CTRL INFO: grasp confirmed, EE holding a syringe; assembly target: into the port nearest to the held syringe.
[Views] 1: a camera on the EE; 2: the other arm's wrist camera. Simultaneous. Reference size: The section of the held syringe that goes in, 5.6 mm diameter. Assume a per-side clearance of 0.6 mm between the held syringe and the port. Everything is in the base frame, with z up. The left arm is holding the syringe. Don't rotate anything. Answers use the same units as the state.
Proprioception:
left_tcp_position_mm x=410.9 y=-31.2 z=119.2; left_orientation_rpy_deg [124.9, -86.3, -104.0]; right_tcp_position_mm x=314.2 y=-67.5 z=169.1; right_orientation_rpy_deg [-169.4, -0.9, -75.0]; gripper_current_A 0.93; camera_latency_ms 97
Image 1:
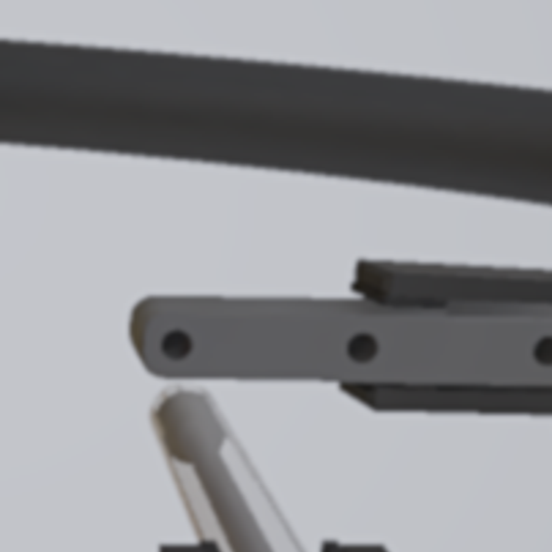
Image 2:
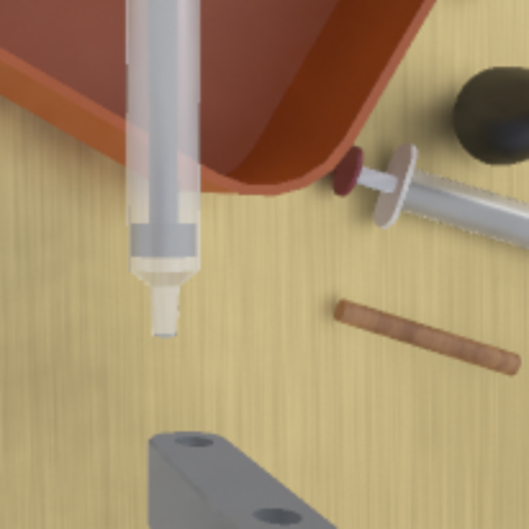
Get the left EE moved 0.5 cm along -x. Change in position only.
x=-5.0 y=0.0 z=0.0
